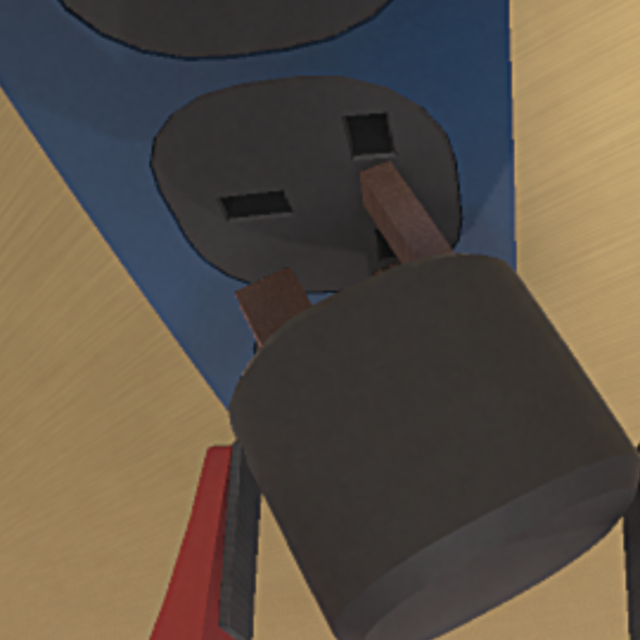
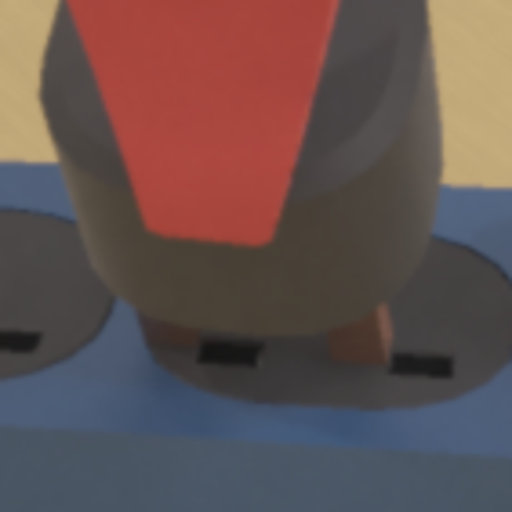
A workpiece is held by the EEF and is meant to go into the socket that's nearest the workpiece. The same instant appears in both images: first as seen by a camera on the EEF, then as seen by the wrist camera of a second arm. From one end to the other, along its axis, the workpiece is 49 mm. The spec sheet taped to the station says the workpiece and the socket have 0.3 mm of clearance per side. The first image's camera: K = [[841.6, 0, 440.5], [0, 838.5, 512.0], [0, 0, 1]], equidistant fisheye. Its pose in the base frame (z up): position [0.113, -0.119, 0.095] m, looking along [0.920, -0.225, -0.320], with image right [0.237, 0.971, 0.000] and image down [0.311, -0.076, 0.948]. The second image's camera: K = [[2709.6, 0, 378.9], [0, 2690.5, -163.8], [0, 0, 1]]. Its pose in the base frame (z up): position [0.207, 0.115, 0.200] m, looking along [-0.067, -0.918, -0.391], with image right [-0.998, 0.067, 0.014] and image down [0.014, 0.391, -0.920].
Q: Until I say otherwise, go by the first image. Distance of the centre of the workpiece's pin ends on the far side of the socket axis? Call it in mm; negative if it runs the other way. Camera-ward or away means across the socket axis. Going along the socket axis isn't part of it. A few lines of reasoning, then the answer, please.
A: The first image: leading end at (315, 261), socket at (310, 201)
The second image: leading end at (282, 268), socket at (332, 312)
Let g be the gap along the axis, d the offset away from the first image's camera, and s the offset to the right in the first image
s ≈ 1.4 mm
In the first image it looks 8.0 mm out along the axis: 0.77 g + 0.64 d - 0.01 s = 8.0
In the second image it looks -5.9 mm across the axis (right is positive): -0.93 d - 0.36 s = -5.9
Solving: g = 5.6 mm, d = 5.8 mm
So: 5.8
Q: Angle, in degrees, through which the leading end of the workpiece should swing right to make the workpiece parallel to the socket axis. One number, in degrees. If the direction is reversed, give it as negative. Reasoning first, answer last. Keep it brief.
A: Leading end at (315, 261)
30 mm back along its center line: (421, 443)
If it were straight, that would be at (299, 471)
The difference has a component of 119.9 px right
At about 8.52 px/mm, that's 119.9 / 8.52 = 14.1 mm
Its rear end leans asin(14.1 / 30) = 28° that way, so its leading end points left
So: 28
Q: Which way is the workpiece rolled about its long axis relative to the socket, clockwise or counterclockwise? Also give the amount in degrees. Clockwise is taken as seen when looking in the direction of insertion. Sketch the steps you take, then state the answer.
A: Across its leading end, its midline runs from (236, 298) to (393, 227)
Matched to the socket, that would run from (238, 301) to (392, 222)
So it's rolled about 5° clockwise
So: clockwise, 5 degrees
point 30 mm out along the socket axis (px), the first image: (291, 406)
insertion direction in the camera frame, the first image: [0.00, -0.95, 0.32]
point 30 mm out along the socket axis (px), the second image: (334, 87)
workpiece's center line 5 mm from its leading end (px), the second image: (277, 246)
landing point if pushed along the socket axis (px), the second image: (282, 308)
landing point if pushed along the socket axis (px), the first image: (318, 228)
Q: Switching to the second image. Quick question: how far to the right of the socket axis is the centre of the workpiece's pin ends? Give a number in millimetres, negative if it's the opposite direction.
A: -5.9
